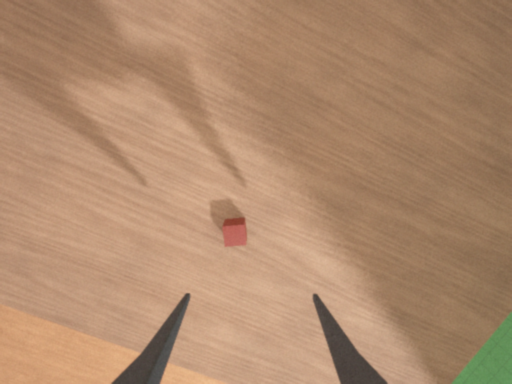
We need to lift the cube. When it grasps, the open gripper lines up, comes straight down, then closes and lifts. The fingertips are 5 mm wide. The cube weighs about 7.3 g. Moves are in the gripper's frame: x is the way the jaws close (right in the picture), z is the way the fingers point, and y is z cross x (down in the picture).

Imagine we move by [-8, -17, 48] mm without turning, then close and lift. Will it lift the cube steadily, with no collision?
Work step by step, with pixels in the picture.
Open fingertips: [195, 242] and [291, 243]
Their height above the table: 23 mm
Way in: clear.
Between the pads: nothing. They close 3 mm short of it.
Answer: No

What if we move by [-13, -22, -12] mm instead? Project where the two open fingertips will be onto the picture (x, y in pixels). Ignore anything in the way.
[163, 277] and [300, 278]

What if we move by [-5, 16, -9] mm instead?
[181, 325] and [307, 325]

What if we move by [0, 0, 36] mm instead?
[201, 267] and [302, 268]

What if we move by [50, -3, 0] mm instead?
[261, 291] and [383, 292]
